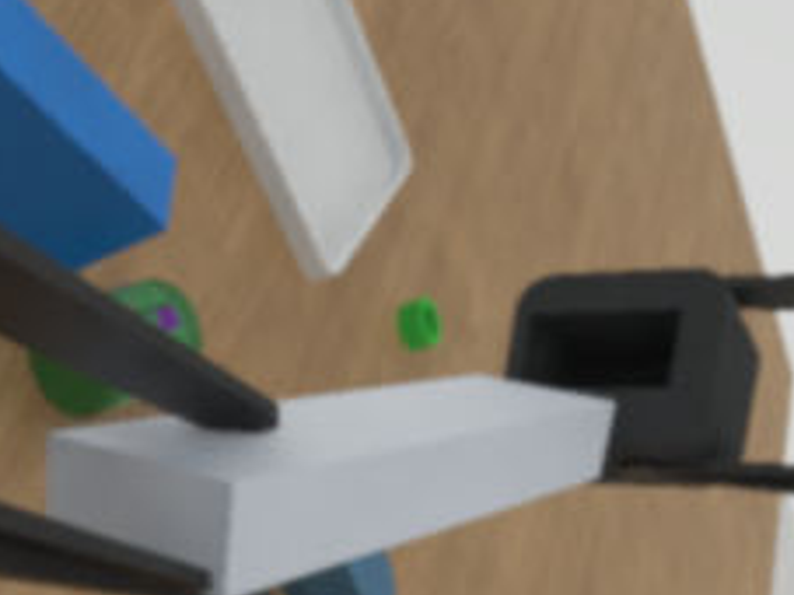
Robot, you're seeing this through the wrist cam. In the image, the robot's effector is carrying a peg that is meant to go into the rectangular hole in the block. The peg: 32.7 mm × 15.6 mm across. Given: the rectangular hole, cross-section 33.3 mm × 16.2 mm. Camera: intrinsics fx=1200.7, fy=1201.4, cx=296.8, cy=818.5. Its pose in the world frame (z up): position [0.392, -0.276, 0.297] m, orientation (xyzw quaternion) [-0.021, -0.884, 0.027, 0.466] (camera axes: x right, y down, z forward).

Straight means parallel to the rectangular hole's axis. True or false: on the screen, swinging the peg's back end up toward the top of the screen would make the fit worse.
False
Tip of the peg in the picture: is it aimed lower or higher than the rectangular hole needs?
higher
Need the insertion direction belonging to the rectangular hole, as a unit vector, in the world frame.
[-1.00, 0.00, -0.08]
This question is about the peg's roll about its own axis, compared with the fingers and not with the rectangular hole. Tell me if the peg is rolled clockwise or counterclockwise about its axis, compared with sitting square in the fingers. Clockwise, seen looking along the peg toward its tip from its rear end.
Clockwise
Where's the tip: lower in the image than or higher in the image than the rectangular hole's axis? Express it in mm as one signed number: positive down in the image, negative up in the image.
15
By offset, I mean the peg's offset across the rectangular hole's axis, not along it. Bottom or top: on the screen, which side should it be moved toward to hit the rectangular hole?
top
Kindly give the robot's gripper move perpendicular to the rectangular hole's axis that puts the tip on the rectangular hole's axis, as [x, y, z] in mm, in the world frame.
[-1.1, -14.1, 13.5]
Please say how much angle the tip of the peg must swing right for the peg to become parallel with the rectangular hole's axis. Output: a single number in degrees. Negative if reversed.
-7
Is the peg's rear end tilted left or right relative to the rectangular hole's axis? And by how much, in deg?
7 deg left
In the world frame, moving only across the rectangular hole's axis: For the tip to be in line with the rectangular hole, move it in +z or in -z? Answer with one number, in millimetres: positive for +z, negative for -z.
14
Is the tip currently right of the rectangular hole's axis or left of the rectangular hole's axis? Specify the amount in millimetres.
13 mm left
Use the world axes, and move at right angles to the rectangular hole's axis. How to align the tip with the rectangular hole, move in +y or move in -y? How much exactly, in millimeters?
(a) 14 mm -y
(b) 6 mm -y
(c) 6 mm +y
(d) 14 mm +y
a
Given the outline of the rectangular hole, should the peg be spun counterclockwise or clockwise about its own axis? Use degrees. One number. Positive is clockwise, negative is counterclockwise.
-10
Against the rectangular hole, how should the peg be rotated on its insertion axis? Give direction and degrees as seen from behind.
Anticlockwise 10°
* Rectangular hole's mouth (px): [597, 349]
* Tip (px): [536, 425]
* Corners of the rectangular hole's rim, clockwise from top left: [530, 313], [682, 308], [668, 388], [518, 388]
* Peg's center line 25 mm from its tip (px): [485, 436]
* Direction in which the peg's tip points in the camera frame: [0.57, -0.34, 0.75]
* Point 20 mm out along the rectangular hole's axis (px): [569, 316]
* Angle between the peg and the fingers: 21 deg
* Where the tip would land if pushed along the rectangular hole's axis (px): [541, 429]
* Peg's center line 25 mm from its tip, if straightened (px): [495, 390]
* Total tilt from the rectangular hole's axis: 21 deg
